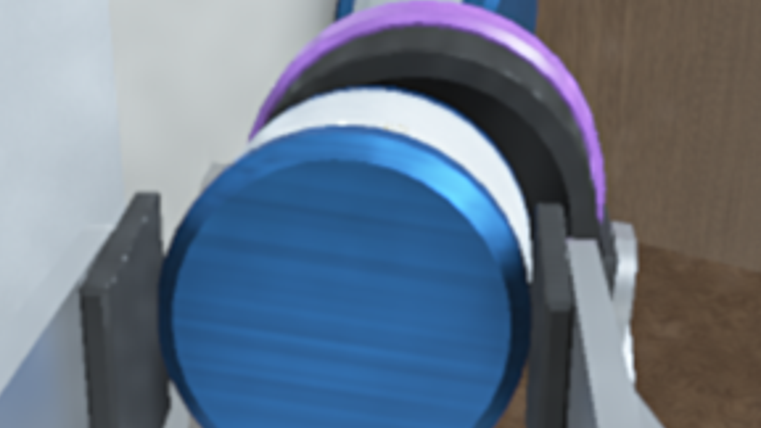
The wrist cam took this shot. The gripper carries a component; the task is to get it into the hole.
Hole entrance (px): (417, 227)
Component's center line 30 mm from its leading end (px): (346, 311)
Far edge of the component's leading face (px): (350, 364)
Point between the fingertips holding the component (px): (348, 308)
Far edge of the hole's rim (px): (390, 367)
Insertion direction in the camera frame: [0.01, -0.33, 0.94]
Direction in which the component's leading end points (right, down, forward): [0.02, -0.24, 0.97]
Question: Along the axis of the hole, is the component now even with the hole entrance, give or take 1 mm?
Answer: No
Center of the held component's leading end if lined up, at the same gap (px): (415, 242)
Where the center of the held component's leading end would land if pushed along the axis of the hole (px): (378, 223)
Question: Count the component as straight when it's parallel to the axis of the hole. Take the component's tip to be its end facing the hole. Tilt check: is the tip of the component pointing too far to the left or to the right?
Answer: right
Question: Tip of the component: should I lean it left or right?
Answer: Left.
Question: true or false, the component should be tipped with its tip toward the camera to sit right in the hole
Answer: true
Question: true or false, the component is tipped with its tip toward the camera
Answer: false
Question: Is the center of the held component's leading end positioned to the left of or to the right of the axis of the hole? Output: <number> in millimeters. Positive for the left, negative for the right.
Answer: 4.5
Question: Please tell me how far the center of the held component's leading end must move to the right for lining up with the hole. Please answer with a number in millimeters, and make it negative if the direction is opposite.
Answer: 4.5
